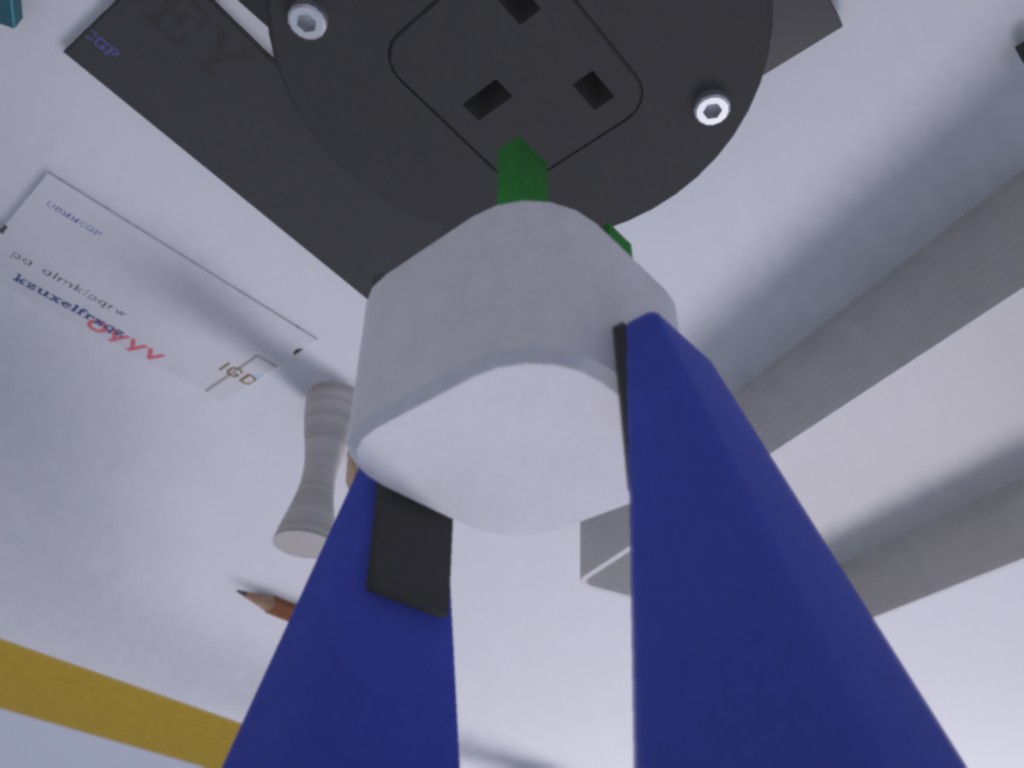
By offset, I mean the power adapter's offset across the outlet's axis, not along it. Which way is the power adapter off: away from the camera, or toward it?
away
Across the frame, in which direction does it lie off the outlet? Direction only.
right
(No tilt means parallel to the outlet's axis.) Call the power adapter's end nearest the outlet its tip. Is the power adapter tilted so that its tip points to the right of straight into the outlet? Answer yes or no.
no
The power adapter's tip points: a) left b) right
a
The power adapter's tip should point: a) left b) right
b
